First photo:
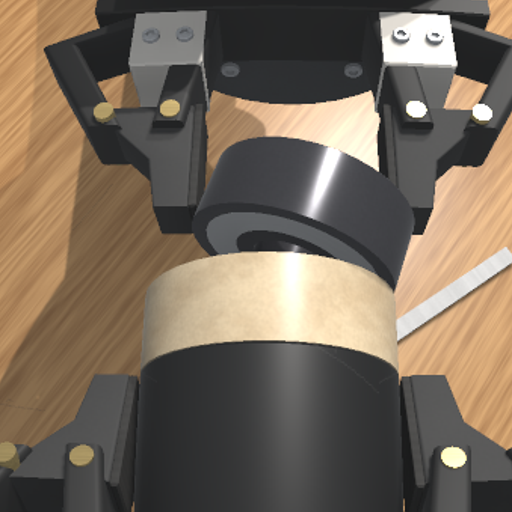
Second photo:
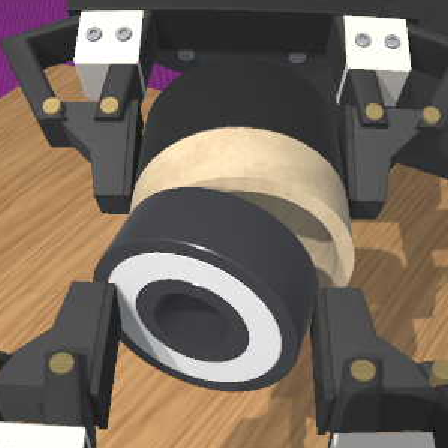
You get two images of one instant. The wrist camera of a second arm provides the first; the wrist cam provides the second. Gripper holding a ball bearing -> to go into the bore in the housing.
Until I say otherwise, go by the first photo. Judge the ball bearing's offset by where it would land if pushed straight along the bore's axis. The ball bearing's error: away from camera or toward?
Toward the camera.
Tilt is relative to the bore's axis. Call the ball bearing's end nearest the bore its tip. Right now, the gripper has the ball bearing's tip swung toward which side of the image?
Left
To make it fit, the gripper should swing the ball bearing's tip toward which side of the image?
Right
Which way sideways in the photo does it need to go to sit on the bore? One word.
left
